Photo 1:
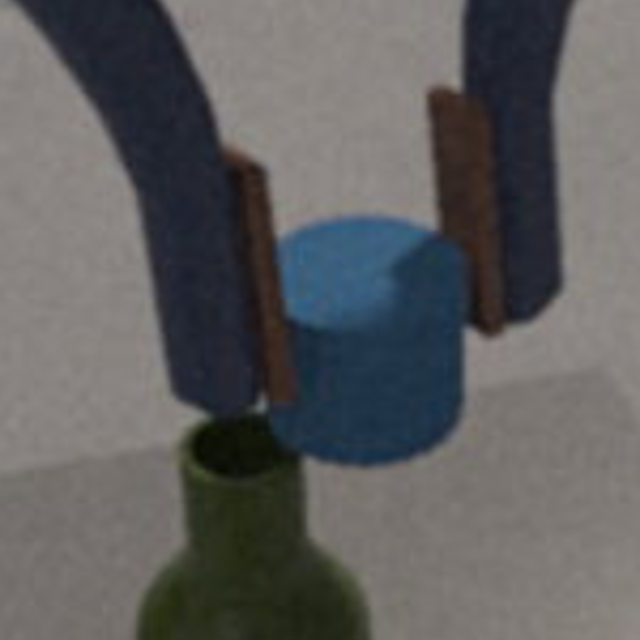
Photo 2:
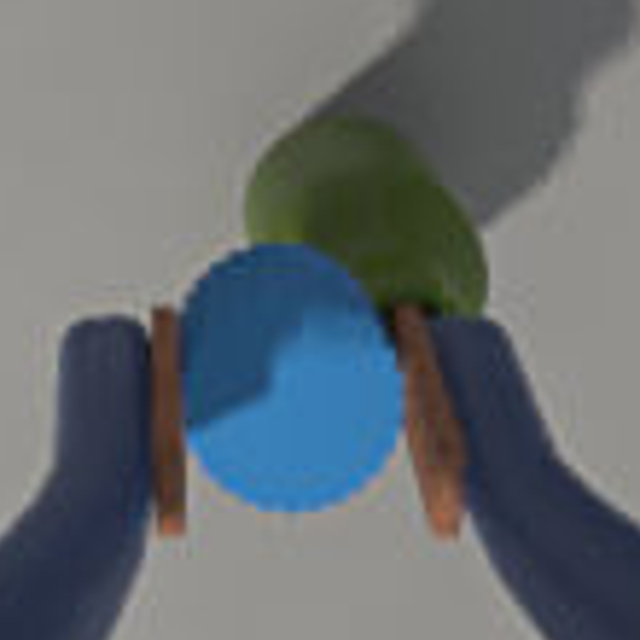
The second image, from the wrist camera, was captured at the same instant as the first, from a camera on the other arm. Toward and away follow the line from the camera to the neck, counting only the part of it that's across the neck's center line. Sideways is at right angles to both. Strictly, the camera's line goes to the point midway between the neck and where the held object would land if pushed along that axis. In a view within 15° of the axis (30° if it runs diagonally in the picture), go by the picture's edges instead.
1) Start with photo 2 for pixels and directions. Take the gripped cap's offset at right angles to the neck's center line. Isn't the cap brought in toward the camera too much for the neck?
Yes
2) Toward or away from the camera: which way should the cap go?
Away from the camera
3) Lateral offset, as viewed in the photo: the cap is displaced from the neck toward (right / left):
Left
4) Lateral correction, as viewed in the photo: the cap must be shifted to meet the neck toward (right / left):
Right
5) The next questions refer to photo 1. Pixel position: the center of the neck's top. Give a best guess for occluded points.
[240, 445]
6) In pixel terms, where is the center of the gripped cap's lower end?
[364, 405]
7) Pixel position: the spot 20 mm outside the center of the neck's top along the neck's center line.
[226, 238]
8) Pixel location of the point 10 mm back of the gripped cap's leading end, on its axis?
[362, 306]
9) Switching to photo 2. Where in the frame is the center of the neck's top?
[410, 351]
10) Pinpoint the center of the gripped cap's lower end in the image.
[276, 343]
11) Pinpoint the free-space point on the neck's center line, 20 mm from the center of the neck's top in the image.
[456, 445]
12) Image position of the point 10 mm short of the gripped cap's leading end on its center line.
[287, 386]
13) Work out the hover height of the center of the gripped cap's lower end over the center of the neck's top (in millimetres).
0.8 mm
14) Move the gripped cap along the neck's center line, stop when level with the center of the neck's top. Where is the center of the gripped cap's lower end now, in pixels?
[275, 340]
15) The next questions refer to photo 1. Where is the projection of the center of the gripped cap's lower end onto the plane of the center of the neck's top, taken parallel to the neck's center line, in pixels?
[364, 413]
